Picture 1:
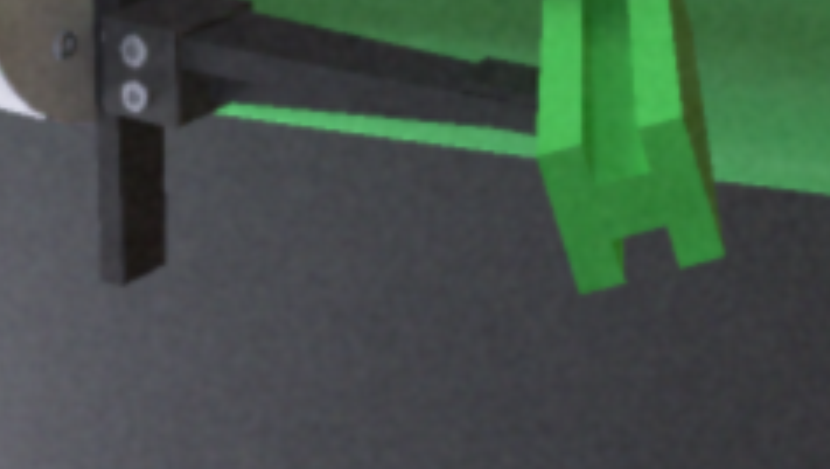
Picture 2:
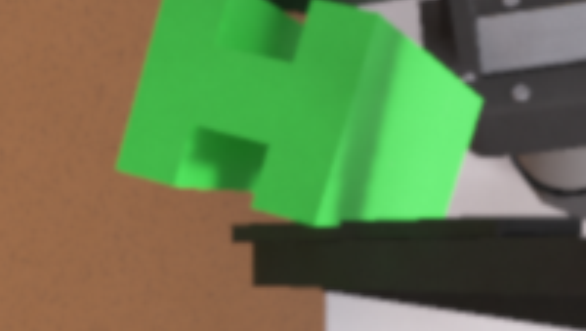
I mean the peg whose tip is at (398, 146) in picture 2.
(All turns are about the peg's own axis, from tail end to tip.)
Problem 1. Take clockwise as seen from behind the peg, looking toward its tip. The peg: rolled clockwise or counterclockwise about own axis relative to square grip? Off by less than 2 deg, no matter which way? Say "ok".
Clockwise

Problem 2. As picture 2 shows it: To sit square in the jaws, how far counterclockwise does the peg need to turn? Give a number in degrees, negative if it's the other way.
17

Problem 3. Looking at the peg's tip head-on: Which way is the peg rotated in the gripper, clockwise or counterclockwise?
Counterclockwise

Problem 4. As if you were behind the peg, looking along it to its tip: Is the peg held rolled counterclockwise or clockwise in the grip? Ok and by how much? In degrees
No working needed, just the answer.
Clockwise, 17 deg
